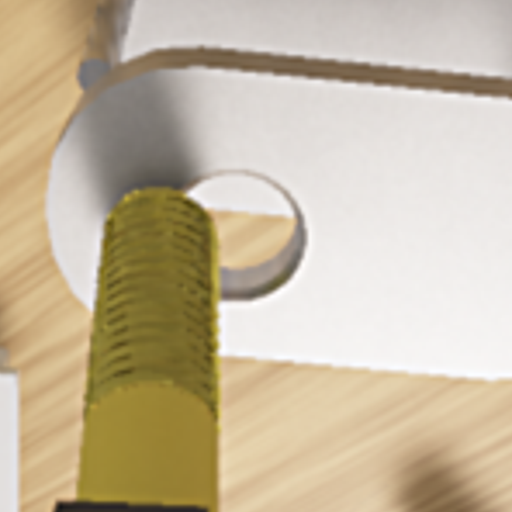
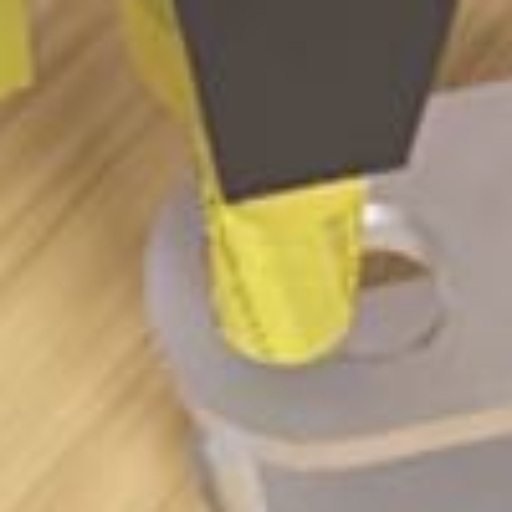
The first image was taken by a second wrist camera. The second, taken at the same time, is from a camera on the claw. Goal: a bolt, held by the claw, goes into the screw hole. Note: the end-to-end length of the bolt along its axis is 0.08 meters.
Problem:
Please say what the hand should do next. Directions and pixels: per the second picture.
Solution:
Swing the bolt's back end 3 degrees left and 7 degrees away from the camera, pivoting on its tip. Move the bolt 9.8 mm right and 1.4 mm away from the camera. Then slide it straight in.
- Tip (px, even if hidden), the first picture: [160, 237]
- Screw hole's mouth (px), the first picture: [234, 238]
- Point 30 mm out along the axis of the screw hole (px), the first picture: [229, 360]
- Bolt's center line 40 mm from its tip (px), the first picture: [150, 444]
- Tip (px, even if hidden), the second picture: [284, 298]
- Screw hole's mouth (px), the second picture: [371, 282]
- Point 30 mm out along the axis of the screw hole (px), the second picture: [363, 141]
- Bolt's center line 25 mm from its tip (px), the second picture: [284, 210]
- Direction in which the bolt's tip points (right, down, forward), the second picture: [-0.01, 0.29, 0.96]
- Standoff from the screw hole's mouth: 1.1 mm
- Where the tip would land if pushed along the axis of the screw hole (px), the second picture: [285, 303]
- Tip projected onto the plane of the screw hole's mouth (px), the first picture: [161, 233]
